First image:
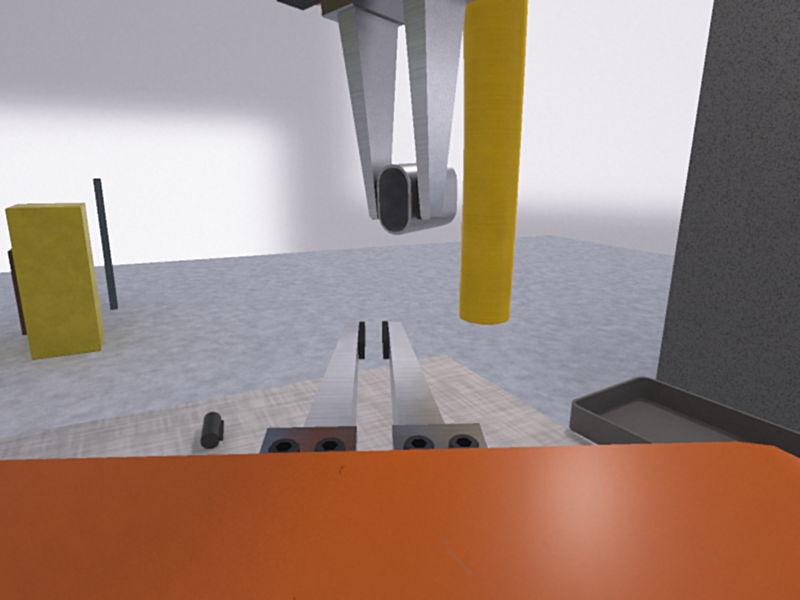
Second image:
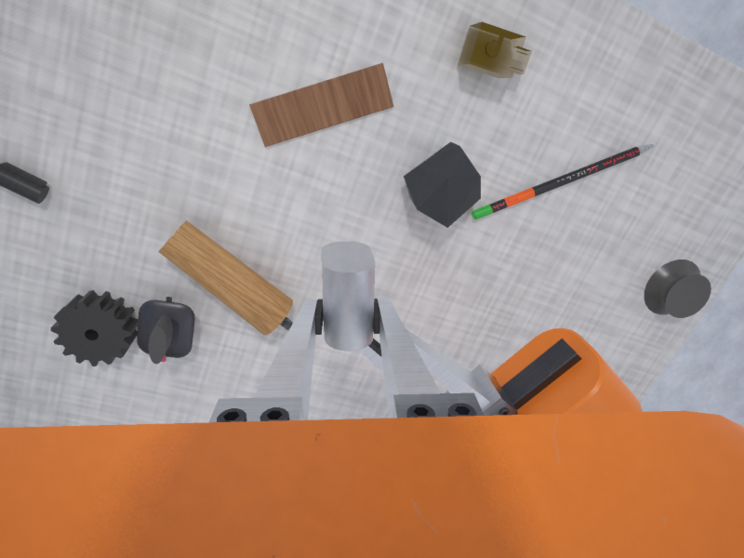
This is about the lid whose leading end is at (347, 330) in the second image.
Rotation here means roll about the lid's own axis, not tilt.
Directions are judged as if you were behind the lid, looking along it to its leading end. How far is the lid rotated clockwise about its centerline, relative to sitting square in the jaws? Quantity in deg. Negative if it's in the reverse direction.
-5
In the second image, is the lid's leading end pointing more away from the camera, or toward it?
Away
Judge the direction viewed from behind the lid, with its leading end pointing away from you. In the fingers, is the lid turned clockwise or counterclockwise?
Counterclockwise
